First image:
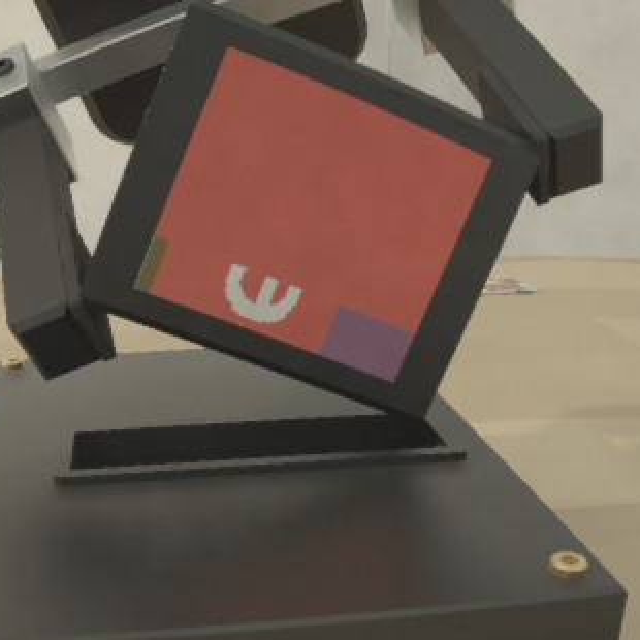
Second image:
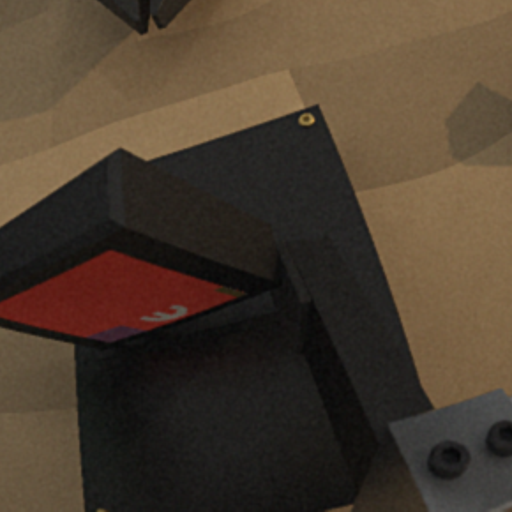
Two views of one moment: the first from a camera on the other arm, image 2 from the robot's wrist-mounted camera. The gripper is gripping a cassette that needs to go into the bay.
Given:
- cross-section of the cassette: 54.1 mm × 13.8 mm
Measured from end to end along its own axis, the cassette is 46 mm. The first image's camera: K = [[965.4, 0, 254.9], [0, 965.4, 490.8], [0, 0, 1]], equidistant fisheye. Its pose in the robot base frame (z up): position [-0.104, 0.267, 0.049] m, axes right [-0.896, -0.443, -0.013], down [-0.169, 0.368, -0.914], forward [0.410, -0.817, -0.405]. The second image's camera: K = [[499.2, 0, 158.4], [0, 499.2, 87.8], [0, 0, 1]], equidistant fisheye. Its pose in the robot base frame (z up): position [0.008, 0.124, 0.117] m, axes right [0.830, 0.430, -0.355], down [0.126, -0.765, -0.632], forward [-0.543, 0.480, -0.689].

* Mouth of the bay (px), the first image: (256, 438)
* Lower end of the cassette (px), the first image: (249, 355)
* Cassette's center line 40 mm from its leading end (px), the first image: (352, 106)
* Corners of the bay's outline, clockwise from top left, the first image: (74, 432), (418, 412), (449, 446), (69, 470)
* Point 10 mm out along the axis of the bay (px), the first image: (256, 375)
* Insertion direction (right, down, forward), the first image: [0.01, 0.91, 0.40]
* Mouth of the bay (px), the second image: (194, 302)
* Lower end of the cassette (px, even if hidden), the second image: (182, 297)
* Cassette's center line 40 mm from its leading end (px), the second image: (39, 253)
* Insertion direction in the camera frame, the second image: [0.35, 0.63, 0.69]
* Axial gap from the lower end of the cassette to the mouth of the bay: 1.25 cm
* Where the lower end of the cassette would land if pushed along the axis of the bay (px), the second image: (198, 311)
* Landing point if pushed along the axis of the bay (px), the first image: (250, 432)

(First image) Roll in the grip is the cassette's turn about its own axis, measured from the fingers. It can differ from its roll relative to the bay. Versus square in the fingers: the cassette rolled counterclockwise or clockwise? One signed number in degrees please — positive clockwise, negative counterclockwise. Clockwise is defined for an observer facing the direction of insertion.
-4

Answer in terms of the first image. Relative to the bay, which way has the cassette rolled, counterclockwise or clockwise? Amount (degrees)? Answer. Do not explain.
Clockwise, 1 degree

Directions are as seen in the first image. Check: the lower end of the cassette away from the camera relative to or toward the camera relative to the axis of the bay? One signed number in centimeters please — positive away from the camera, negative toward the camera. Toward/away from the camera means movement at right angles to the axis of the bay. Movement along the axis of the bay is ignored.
0.25

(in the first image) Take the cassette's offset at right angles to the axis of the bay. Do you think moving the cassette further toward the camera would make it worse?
No

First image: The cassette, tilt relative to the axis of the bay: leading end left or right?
Left

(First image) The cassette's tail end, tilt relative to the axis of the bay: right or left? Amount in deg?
Right, 22 degrees

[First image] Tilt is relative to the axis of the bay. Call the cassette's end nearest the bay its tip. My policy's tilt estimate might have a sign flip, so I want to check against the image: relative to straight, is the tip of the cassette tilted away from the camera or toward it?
The tip is tilted toward the camera.

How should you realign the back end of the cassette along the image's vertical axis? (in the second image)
Tilt it up

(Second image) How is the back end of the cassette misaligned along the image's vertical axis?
Tilted down
